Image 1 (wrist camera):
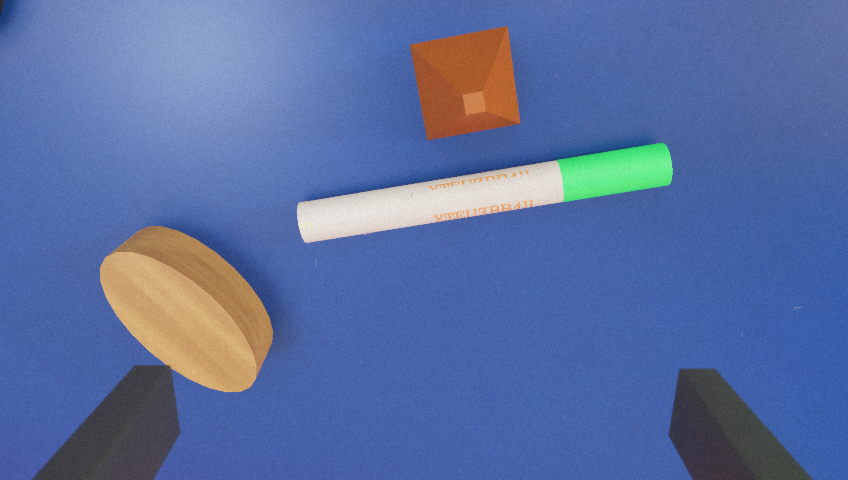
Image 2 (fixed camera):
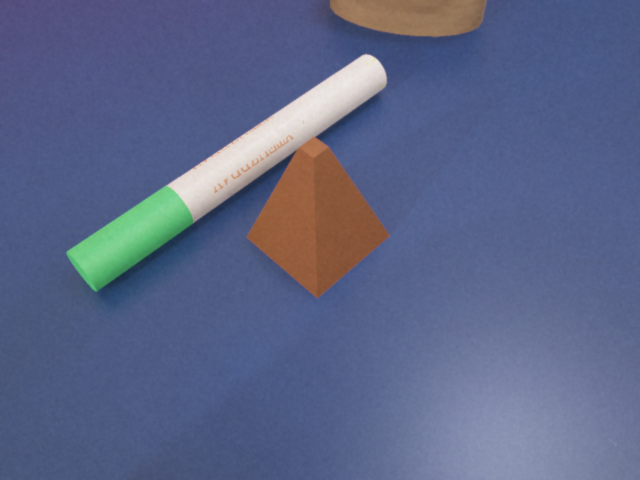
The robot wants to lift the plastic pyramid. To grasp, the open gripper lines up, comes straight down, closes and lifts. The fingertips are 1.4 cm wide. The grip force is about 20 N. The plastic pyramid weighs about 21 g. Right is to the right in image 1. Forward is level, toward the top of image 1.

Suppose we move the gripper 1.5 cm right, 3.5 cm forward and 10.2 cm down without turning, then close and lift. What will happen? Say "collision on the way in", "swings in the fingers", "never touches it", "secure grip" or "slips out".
never touches it
